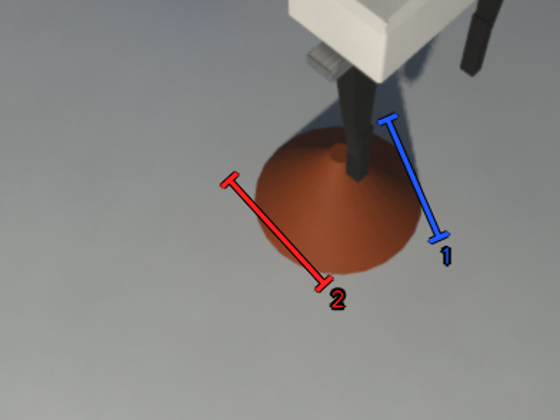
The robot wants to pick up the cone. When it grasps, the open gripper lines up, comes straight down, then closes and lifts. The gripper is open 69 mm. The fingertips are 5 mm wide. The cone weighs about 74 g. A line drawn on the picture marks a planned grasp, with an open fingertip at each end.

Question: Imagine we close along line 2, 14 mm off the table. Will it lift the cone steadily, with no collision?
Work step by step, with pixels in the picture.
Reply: Open fingertips: [229, 180] and [324, 283]
Way in: clear.
Between the pads: nothing. They close 8 mm to the side of it.
Answer: No
